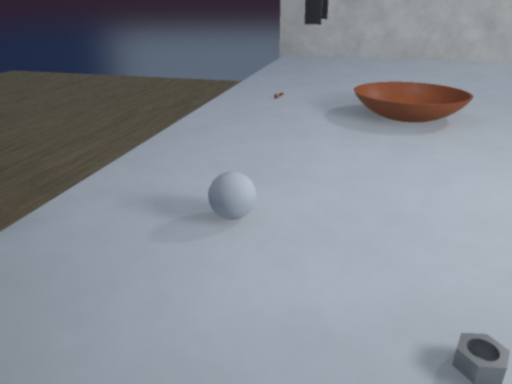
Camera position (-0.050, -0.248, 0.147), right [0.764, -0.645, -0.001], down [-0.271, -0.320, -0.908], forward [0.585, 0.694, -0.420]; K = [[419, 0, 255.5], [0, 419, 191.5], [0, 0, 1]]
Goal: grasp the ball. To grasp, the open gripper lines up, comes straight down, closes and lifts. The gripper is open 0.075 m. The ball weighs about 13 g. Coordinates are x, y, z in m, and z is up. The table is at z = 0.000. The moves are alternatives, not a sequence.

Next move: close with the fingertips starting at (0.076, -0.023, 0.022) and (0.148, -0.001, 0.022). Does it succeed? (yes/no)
no

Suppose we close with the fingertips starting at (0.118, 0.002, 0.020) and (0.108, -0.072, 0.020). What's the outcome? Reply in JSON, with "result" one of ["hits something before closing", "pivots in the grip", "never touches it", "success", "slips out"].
{"result": "success"}

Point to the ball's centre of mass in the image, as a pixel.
(232, 195)
